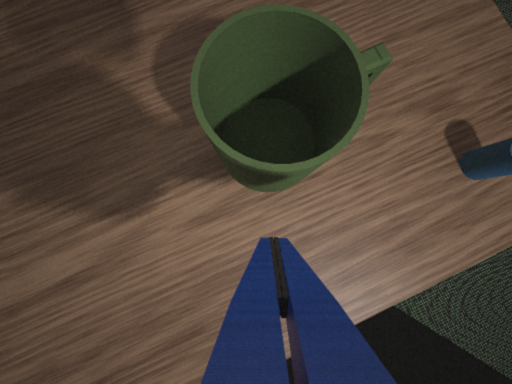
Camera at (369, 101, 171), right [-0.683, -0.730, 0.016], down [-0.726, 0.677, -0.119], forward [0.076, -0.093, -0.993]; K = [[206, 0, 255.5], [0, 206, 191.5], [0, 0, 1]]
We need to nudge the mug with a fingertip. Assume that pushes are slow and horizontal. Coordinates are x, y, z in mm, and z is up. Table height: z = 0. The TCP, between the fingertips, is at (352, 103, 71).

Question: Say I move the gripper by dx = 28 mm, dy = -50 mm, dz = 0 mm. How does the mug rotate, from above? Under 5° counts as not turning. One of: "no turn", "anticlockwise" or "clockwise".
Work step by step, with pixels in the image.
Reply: The push goes from (273, 245) to (305, 135).
In the image, it goes mostly up.
The center of mass is at (278, 123). Projected to the push's height, it's at (287, 90).
The push's line passes right of the center of mass.
Pushing up, right of the center of mass, turns it counterclockwise.
Answer: anticlockwise
